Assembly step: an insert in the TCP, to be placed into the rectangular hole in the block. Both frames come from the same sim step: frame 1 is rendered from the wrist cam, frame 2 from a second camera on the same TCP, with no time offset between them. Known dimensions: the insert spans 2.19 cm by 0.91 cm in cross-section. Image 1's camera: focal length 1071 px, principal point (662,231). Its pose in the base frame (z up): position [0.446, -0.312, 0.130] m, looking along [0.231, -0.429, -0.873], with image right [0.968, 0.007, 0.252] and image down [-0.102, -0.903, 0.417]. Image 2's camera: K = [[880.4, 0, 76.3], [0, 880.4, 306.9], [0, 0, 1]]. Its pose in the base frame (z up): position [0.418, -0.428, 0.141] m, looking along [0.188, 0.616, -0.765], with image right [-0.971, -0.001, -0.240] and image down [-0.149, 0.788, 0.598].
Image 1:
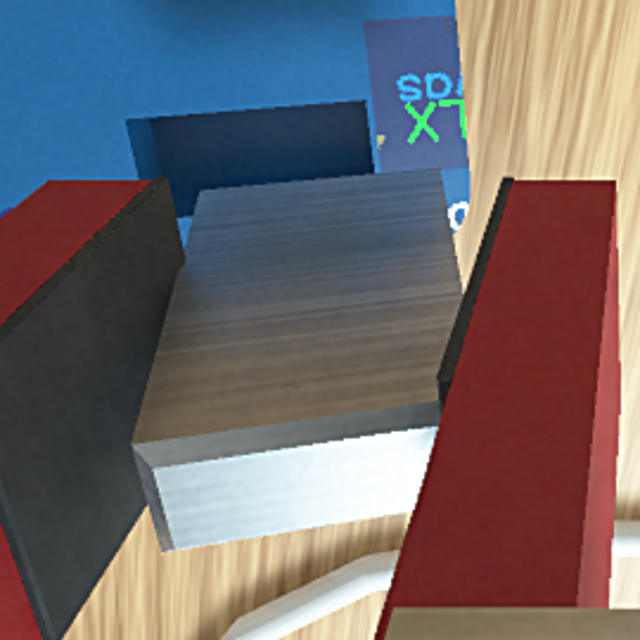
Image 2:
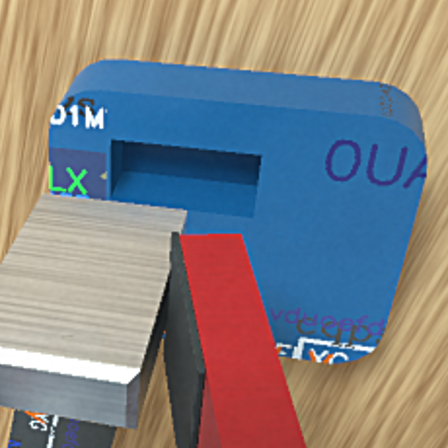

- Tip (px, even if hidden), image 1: (329,216)
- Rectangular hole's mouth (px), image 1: (257,160)
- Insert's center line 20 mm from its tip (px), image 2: (83,297)
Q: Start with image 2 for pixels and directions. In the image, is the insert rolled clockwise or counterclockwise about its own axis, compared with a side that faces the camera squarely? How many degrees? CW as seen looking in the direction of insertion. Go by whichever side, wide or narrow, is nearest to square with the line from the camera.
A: 18° counterclockwise
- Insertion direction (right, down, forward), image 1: [-0.25, -0.42, 0.87]
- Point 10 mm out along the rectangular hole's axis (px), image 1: (249,195)
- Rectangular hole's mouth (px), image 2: (182,179)
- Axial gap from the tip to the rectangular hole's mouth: 16.6 mm
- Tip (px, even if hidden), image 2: (114,224)
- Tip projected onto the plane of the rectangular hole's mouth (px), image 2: (135,172)
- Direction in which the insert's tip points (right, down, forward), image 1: [-0.25, -0.46, 0.85]
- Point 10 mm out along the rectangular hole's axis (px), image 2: (173,210)
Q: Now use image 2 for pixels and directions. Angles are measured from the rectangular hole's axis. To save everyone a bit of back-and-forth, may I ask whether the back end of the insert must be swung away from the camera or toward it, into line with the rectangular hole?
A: Away
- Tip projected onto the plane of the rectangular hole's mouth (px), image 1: (332,155)
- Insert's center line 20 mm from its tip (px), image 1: (326,324)
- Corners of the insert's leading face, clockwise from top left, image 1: (217,195), (428,174), (434,235), (230,257)
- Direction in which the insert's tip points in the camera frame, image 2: [0.24, -0.56, 0.79]
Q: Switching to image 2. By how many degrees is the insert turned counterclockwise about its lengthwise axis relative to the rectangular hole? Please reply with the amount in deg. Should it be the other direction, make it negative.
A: 0
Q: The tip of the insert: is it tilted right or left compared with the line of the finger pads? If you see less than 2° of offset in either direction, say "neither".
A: Right
